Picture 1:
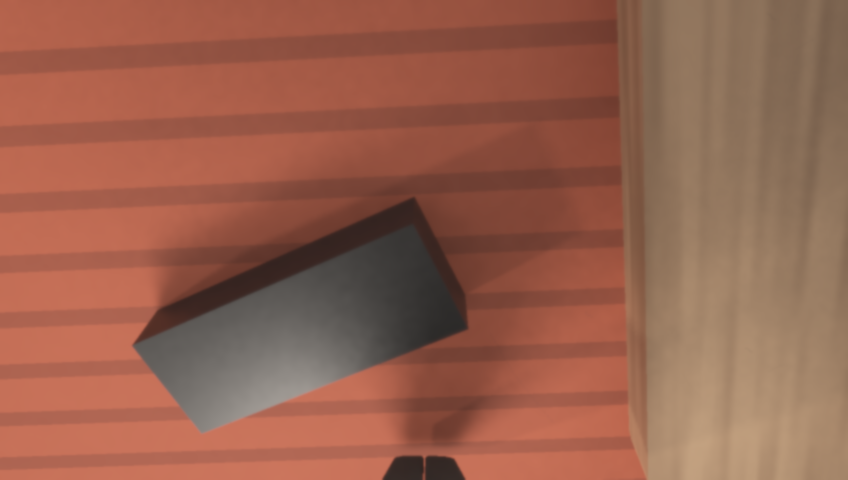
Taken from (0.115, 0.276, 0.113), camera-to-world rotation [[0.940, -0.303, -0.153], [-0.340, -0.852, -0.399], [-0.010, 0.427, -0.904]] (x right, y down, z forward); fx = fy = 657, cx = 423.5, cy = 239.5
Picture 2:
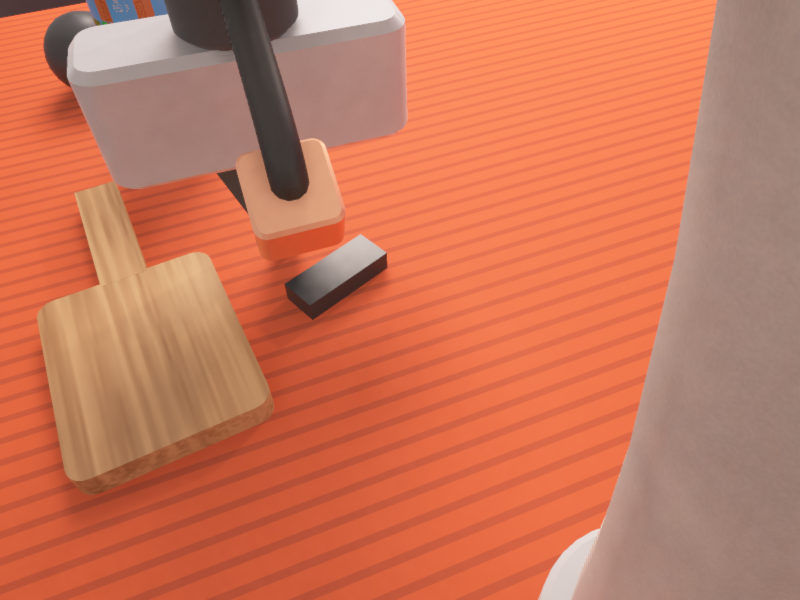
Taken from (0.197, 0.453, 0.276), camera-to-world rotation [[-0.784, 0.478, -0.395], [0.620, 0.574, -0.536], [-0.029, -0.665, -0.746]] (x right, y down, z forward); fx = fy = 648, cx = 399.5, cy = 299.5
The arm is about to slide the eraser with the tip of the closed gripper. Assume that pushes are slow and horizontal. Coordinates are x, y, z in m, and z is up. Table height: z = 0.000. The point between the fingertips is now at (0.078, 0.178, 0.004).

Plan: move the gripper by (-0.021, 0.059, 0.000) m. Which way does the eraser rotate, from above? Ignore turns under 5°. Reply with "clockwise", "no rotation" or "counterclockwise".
clockwise
